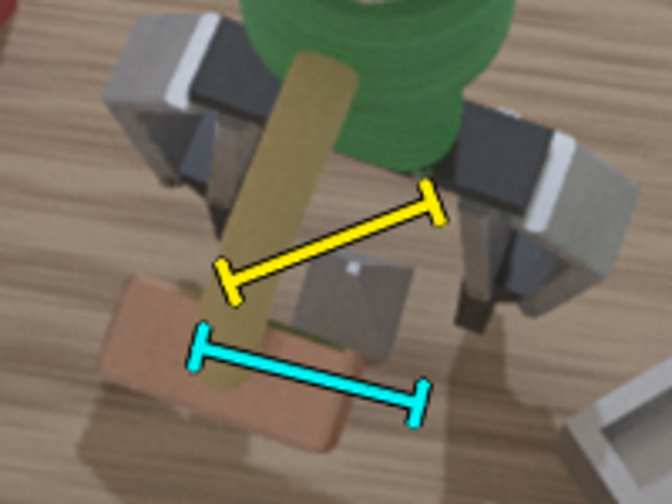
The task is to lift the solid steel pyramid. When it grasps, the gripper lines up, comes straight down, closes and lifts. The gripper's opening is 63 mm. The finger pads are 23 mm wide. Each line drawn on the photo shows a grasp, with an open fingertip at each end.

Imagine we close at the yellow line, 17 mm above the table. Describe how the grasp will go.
It slips out of the fingers as they lift.
